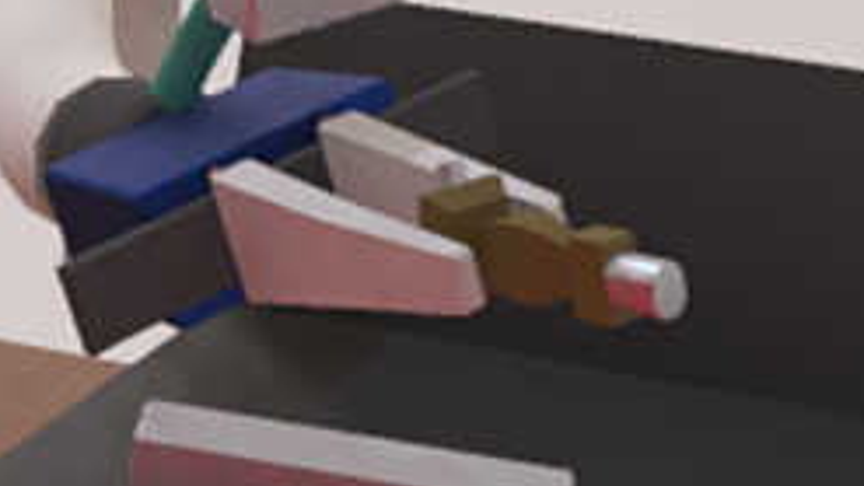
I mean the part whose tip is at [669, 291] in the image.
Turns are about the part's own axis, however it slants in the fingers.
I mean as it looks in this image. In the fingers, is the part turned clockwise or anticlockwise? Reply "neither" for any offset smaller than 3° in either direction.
clockwise
